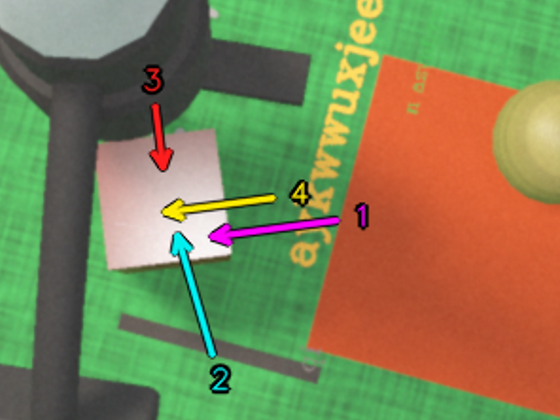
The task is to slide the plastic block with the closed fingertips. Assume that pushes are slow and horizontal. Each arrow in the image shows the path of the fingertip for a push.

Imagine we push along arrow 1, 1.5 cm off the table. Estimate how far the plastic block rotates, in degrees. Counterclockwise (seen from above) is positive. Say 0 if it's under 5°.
-20
